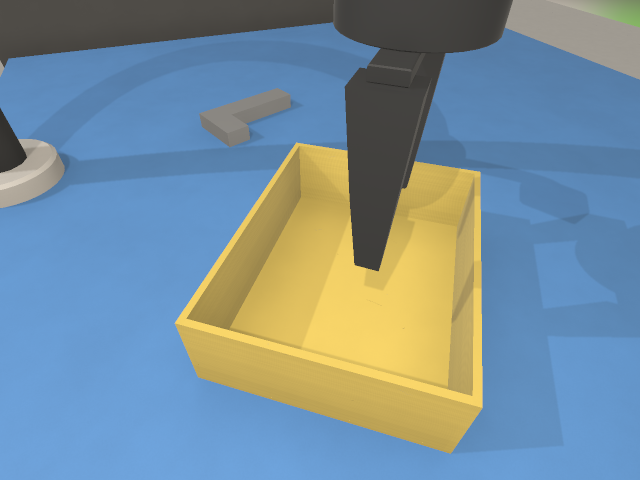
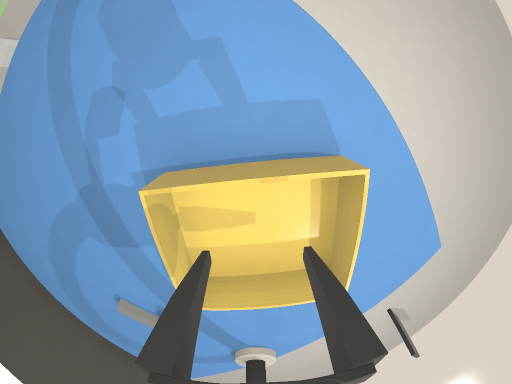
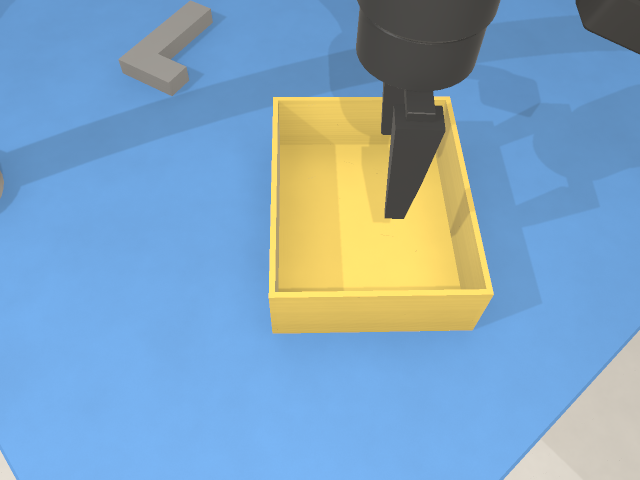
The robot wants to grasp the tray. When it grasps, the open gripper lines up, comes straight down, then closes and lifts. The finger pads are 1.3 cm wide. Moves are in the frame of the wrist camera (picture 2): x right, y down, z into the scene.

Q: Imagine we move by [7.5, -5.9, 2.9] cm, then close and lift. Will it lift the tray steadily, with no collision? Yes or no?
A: Yes
